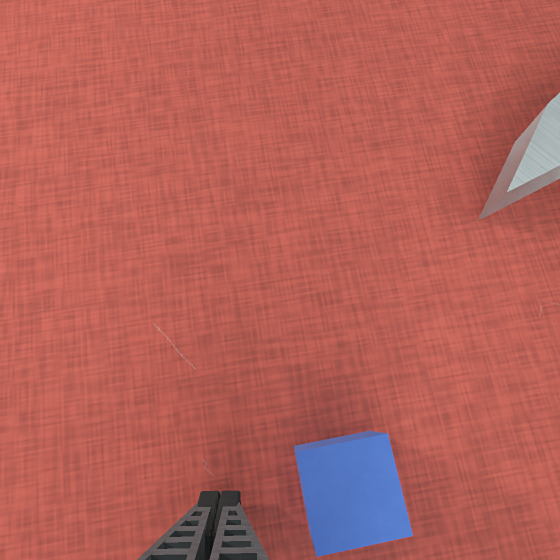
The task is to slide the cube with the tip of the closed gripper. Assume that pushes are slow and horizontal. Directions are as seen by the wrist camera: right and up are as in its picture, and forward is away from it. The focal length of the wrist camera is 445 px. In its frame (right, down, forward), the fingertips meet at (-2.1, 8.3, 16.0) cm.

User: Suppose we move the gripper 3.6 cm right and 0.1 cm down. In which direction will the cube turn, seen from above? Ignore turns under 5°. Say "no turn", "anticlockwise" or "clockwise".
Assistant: anticlockwise

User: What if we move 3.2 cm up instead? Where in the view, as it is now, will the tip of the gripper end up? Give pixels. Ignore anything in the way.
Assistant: (221, 421)
